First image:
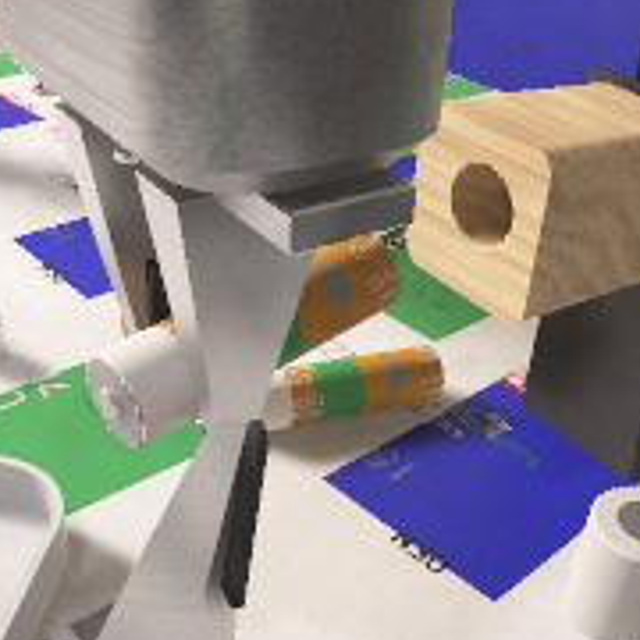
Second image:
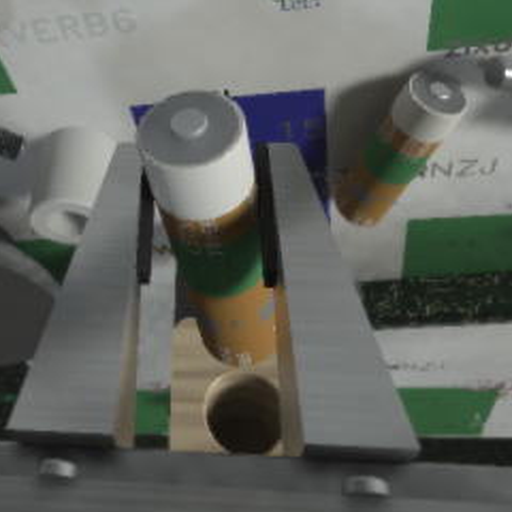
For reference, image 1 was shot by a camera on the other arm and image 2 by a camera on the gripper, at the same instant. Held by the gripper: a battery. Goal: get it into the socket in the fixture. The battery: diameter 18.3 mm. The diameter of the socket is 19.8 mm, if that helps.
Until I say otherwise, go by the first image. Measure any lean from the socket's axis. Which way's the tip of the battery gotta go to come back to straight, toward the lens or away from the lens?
Toward
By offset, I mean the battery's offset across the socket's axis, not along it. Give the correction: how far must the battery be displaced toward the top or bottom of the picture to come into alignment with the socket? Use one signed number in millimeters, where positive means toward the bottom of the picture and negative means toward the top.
-7.7 mm
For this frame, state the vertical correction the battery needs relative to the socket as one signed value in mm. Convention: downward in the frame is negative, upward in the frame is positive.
+7.7 mm
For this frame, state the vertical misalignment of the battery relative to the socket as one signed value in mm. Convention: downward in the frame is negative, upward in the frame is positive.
-7.7 mm
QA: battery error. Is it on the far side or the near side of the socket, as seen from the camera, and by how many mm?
Far side, 2.6 mm
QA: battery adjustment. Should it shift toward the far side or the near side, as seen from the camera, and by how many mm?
Near side, 2.6 mm
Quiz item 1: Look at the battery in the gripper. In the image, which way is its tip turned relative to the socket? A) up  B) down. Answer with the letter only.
A
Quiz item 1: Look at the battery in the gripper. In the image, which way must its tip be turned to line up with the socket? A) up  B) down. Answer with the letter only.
B
